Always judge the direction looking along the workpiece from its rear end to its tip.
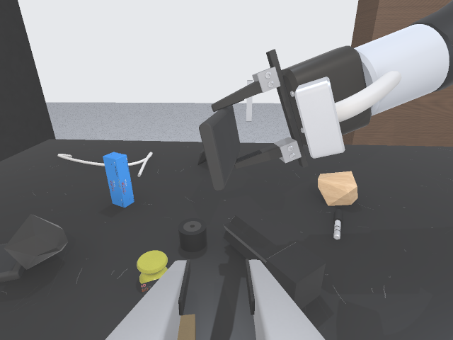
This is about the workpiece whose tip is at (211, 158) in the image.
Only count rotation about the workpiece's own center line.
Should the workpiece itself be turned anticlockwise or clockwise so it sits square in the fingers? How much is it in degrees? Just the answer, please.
8.5 degrees clockwise
